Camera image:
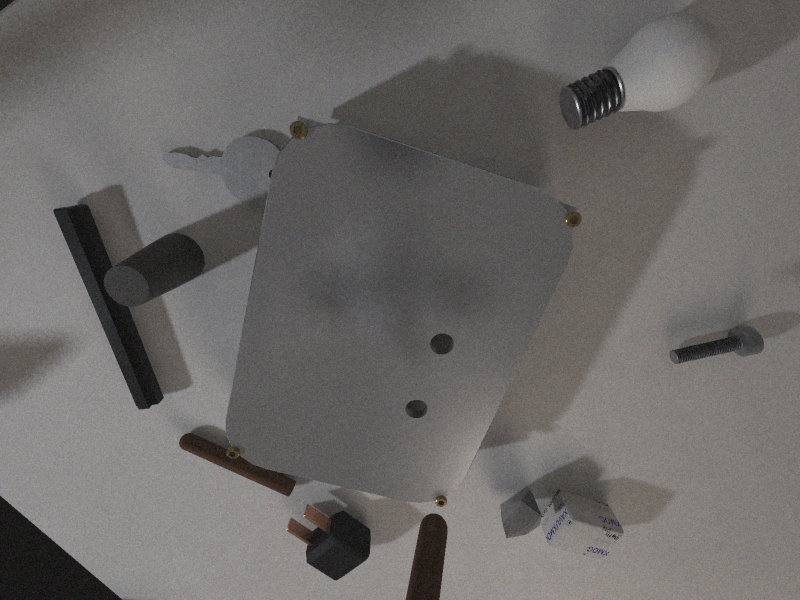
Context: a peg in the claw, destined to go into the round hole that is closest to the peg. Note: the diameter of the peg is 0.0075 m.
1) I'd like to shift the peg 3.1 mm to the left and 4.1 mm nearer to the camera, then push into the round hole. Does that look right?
No. Swing the peg's back end 13° to the right, pivoting on its tip. Then make that move, and slide it straight in.

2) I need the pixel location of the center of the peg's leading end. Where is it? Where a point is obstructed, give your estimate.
(435, 517)

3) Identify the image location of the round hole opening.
(416, 409)

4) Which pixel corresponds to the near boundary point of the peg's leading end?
(435, 512)

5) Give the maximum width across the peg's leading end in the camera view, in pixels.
13 px

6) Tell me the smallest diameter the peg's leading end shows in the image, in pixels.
9 px

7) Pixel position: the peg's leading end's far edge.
(435, 522)

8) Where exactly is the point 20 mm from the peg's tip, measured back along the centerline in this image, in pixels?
(423, 591)

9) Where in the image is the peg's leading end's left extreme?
(429, 516)

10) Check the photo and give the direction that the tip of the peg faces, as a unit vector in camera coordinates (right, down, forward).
[0.22, -0.36, 0.91]

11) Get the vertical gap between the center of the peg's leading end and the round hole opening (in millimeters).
43.0 mm

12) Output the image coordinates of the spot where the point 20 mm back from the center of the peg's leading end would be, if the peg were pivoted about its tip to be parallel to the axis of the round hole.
(443, 593)

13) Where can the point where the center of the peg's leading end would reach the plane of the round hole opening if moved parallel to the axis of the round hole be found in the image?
(425, 417)
